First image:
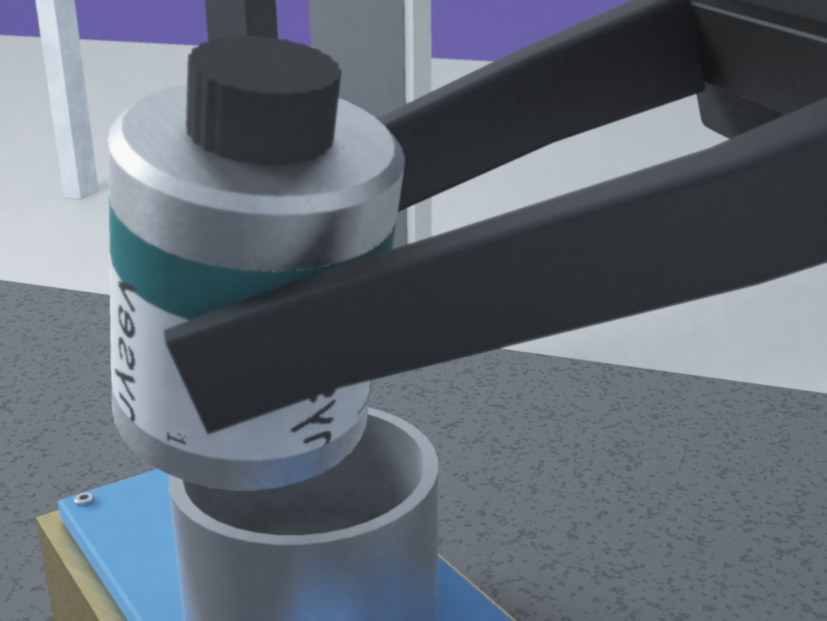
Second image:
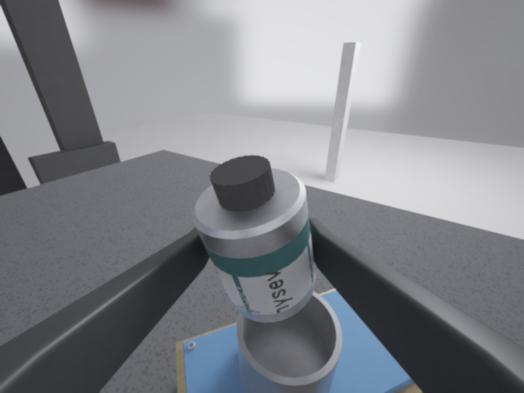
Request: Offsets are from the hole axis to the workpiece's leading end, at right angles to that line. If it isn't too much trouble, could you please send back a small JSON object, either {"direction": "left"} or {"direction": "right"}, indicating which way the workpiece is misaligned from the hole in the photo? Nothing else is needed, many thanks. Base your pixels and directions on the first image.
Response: {"direction": "left"}
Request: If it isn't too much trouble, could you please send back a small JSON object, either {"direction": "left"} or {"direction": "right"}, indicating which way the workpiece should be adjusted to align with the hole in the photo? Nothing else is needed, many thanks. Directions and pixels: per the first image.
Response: {"direction": "right"}
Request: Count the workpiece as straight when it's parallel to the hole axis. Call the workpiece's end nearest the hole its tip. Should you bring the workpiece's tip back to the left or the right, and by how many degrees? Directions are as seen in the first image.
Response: The right, 7°
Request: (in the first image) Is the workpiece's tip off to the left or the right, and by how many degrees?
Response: The left, 7°
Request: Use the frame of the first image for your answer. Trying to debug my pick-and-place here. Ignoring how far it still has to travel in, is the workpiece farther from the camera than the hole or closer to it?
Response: Closer
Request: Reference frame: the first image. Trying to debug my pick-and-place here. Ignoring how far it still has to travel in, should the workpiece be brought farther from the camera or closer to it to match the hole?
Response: Farther
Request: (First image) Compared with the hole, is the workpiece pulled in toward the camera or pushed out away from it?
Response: Pulled in
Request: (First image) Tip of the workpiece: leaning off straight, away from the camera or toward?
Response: Away
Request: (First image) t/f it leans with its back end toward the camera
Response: true
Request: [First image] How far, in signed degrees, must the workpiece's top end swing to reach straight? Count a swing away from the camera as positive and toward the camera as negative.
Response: +11°
